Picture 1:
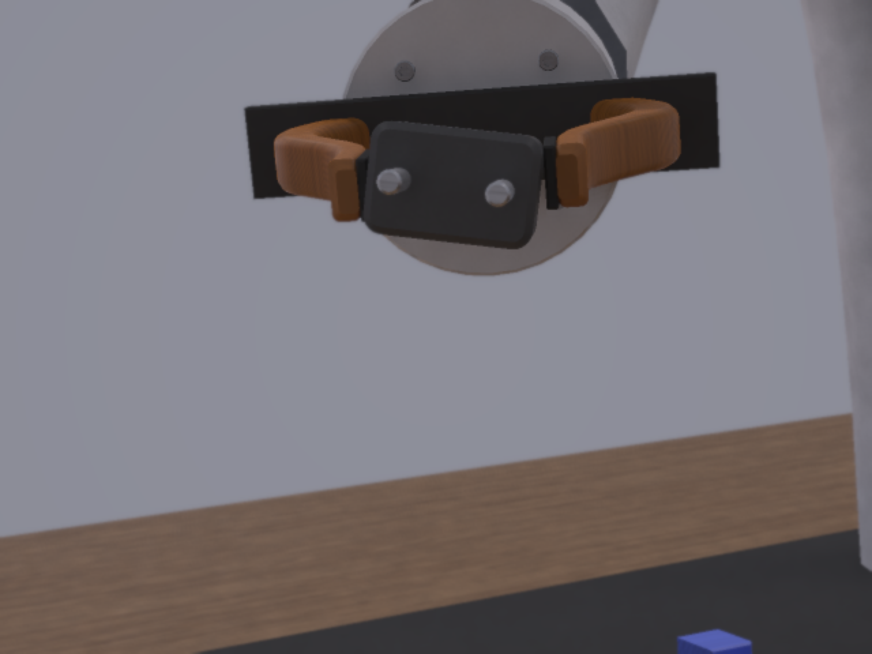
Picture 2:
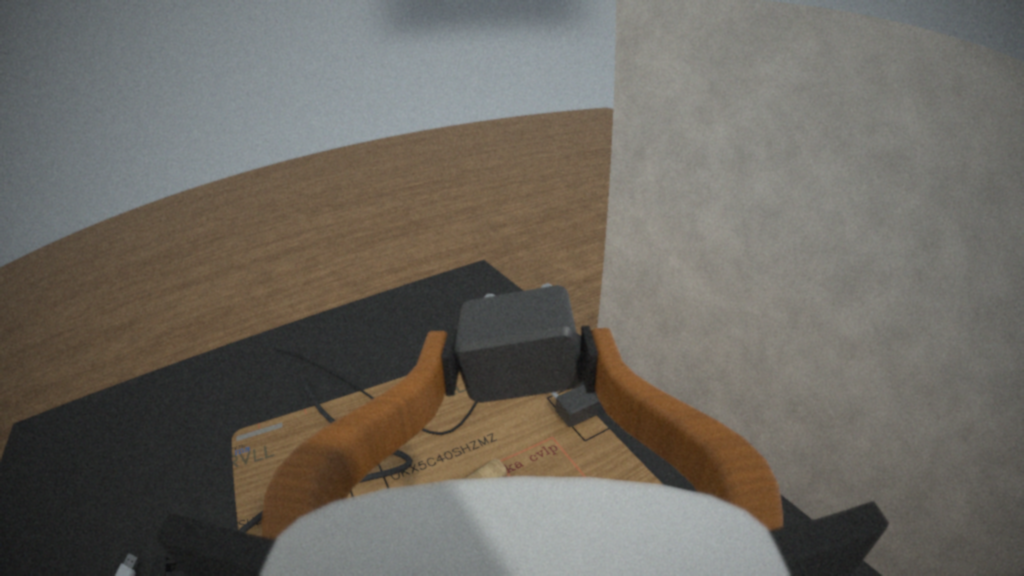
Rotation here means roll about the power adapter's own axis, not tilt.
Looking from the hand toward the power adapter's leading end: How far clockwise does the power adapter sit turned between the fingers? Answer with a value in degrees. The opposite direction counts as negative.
-10
